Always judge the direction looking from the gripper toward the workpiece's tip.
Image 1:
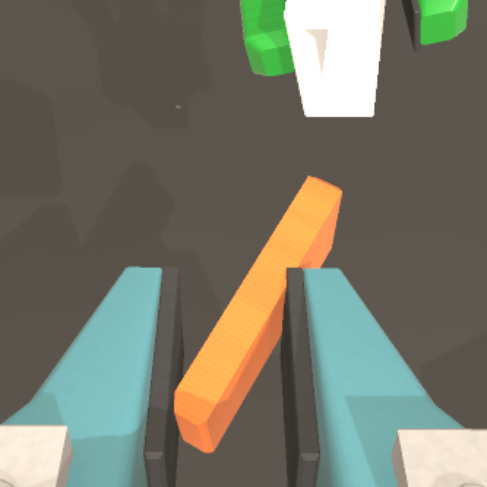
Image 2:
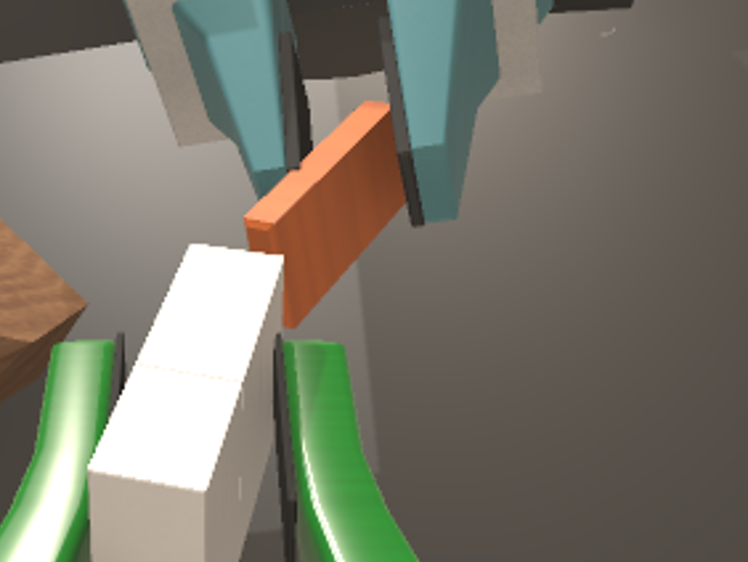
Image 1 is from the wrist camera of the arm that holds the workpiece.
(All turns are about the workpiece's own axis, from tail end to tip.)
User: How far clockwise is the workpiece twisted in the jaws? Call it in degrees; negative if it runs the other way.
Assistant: -2
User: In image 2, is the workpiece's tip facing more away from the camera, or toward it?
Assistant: toward
